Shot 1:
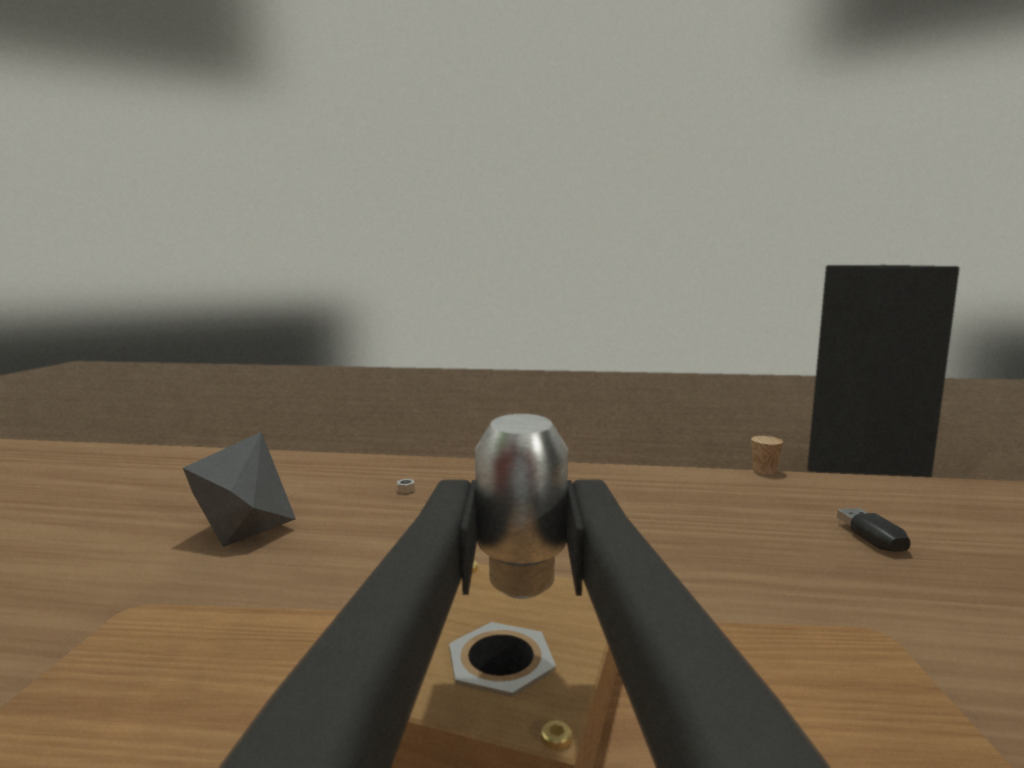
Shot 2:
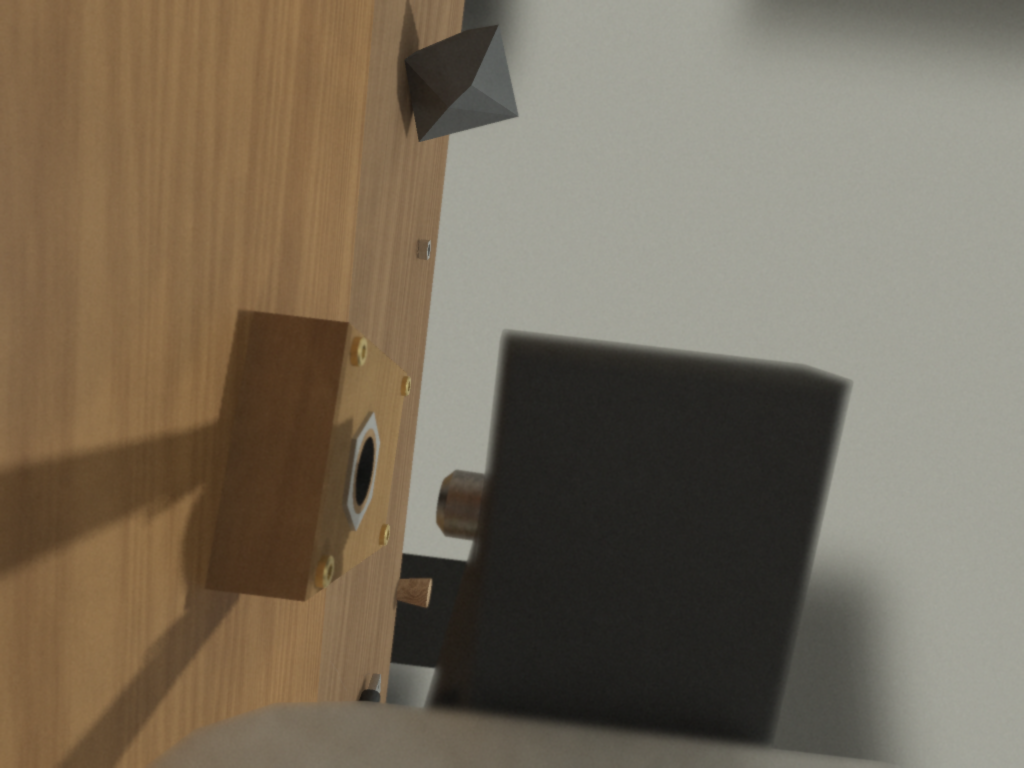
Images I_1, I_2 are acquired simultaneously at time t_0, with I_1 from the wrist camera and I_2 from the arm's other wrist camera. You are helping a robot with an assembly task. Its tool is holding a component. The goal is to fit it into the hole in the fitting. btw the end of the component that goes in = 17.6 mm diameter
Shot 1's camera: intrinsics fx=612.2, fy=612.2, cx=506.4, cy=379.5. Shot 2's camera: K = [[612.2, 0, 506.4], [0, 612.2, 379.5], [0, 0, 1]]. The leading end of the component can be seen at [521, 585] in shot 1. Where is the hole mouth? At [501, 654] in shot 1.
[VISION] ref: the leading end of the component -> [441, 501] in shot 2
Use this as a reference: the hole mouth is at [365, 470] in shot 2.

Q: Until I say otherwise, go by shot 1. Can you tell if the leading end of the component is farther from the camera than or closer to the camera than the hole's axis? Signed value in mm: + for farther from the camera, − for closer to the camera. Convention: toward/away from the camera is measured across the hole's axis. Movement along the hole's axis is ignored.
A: 0.1
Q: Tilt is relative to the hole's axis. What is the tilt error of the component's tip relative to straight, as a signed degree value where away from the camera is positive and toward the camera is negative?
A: +4°
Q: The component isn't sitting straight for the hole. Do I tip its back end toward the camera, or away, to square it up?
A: Away
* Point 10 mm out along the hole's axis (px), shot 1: [500, 621]
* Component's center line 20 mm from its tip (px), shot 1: [521, 518]
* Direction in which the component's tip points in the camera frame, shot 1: [0.01, 0.97, 0.26]
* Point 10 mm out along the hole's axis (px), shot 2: [402, 475]
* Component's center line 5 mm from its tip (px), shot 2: [459, 504]
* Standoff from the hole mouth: 20.8 mm
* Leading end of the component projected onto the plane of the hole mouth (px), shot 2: [363, 491]
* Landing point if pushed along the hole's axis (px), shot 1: [522, 653]
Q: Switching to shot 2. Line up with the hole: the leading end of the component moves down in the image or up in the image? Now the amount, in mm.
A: 5.4 mm up
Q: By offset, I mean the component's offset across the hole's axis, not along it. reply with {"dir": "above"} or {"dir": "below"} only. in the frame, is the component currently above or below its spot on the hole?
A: {"dir": "below"}
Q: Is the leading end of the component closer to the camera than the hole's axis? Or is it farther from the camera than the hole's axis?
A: Farther
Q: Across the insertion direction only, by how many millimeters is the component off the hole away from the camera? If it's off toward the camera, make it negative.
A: +2.3 mm
